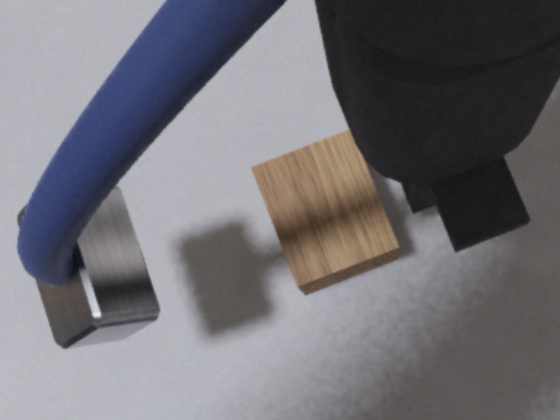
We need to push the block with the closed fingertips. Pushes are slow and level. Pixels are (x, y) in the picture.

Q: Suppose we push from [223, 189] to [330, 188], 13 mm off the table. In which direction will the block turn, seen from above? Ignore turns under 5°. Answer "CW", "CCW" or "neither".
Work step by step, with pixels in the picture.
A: In the picture, it goes mostly right.
The center of mass is at [327, 215].
The push's line passes above the center of mass.
Pushing right, above the center of mass, turns it clockwise.
Answer: CW
